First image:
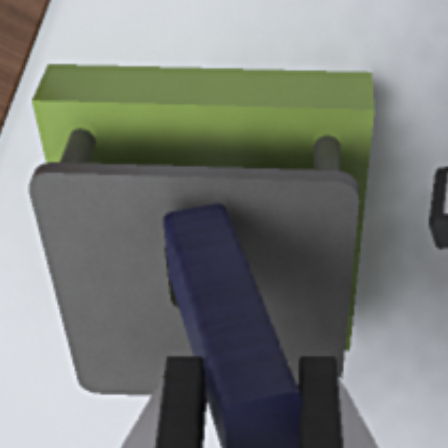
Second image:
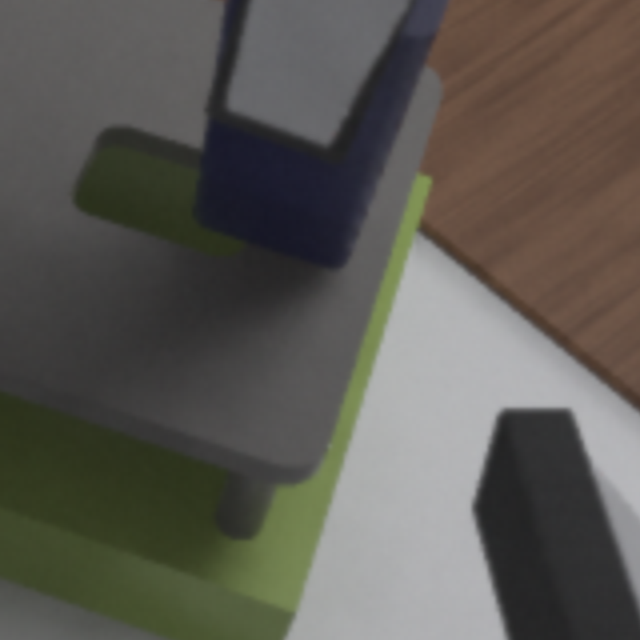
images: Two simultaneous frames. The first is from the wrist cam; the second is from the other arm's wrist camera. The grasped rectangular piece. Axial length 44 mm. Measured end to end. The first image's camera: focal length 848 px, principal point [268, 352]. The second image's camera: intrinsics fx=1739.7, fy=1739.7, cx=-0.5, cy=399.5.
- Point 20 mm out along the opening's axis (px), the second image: [203, 38]
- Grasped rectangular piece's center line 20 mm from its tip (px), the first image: [224, 321]

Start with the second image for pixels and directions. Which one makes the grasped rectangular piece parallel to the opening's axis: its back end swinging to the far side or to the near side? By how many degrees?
Far side, 19 deg

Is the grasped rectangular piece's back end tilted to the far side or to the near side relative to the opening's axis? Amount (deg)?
Near side, 19 deg
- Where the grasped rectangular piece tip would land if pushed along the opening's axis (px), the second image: [276, 223]
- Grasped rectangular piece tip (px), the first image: [197, 243]
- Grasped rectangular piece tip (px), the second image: [283, 199]
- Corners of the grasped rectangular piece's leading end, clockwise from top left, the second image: [223, 126], [378, 175], [344, 274], [187, 222]
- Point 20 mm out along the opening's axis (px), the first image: [190, 355]

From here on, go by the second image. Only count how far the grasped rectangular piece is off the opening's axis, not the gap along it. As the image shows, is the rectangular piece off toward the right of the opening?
Yes
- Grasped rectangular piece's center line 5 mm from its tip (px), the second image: [289, 176]
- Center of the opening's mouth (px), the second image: [169, 189]

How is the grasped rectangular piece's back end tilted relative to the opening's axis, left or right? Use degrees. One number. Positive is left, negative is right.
1

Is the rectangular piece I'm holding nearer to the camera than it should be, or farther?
It's nearer than it should be.
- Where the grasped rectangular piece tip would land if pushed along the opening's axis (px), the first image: [199, 230]
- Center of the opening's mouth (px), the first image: [202, 276]
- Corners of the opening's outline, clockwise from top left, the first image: [163, 238], [236, 240], [239, 312], [171, 309]
